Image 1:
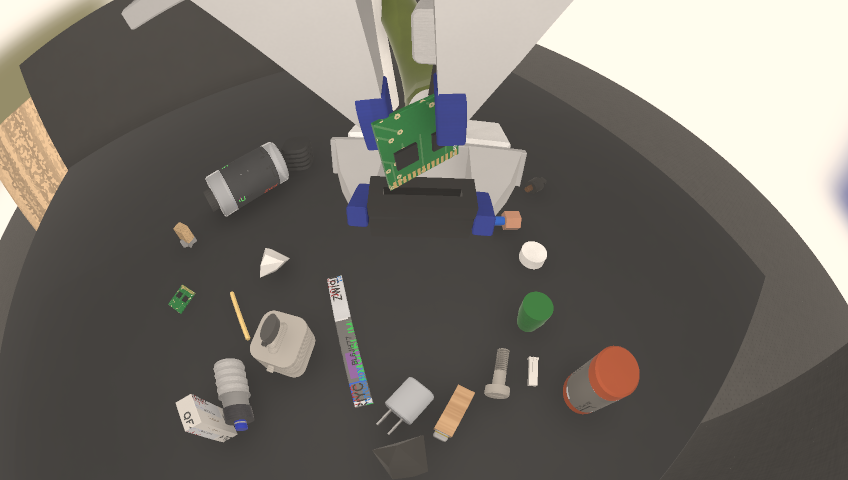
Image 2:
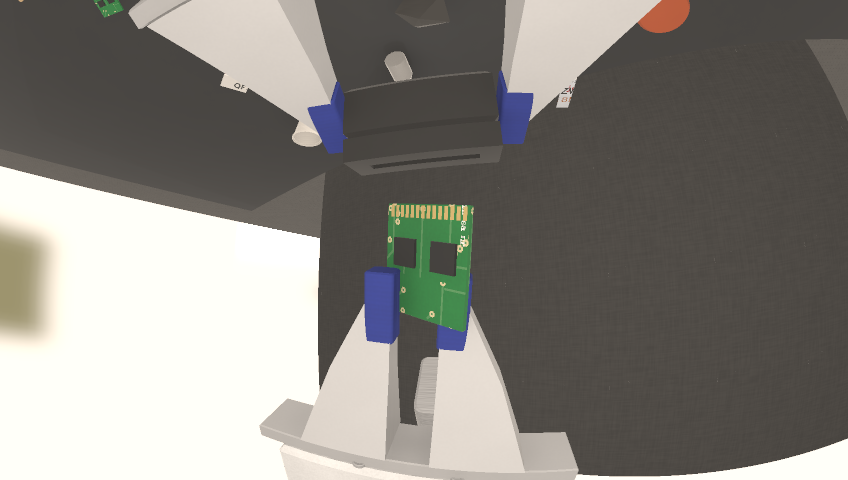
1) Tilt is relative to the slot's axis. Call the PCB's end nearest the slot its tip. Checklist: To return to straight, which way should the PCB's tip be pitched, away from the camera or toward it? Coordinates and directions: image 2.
The tip should be pitched 8° away from the camera.
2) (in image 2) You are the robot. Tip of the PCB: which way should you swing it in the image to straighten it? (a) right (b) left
b
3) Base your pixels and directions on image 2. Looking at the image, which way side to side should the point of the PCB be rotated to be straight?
Left
